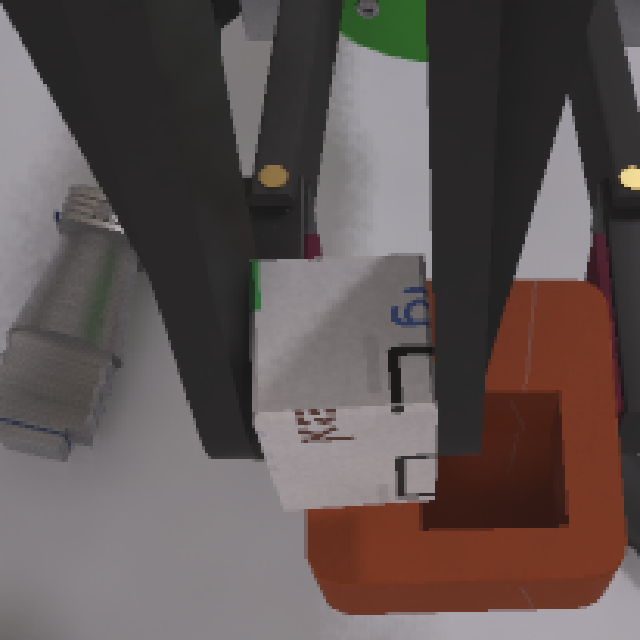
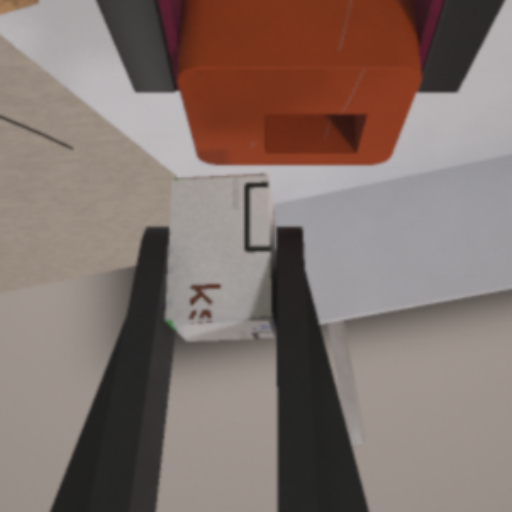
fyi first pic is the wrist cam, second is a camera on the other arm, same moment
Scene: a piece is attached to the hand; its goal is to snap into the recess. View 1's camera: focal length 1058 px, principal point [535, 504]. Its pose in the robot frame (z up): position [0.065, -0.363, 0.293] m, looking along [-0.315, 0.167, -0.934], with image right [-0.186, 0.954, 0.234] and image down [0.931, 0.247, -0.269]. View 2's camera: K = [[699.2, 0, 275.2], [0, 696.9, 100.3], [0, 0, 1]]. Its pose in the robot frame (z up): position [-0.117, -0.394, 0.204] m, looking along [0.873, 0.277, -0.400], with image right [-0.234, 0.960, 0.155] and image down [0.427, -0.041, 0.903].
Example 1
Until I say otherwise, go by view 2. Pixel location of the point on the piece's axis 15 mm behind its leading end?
[225, 263]

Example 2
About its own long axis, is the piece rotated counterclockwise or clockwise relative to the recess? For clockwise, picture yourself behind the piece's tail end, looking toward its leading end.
Counterclockwise

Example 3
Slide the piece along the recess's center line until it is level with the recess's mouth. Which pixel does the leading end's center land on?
[227, 138]

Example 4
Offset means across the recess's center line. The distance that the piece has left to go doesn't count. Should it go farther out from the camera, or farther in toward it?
Farther in toward the camera, 1.7 mm.

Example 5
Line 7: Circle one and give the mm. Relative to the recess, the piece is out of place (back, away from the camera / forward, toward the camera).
Back, away from the camera, 1.7 mm

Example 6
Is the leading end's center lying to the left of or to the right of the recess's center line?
Left

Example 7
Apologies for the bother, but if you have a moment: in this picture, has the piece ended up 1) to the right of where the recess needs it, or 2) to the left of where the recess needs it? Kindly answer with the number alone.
2

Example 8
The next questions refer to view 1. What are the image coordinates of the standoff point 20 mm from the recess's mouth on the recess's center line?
[498, 400]

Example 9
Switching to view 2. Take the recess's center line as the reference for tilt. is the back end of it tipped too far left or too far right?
right

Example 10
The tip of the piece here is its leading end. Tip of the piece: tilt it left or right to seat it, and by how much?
Right by 2°

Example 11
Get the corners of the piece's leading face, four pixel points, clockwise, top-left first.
[175, 177], [265, 173], [271, 204], [191, 207]

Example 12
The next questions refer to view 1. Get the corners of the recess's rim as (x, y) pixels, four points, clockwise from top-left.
[417, 392], [560, 390], [568, 526], [420, 530]

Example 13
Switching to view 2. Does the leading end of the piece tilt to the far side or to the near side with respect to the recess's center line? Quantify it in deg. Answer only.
Far side, 1°

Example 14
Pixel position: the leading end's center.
[226, 191]

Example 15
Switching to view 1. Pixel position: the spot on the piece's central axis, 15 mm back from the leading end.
[348, 386]

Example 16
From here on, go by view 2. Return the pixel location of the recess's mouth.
[313, 135]

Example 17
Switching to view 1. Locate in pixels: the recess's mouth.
[492, 458]

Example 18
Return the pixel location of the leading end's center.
[355, 438]

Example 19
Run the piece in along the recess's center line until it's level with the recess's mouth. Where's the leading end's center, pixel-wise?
[362, 471]
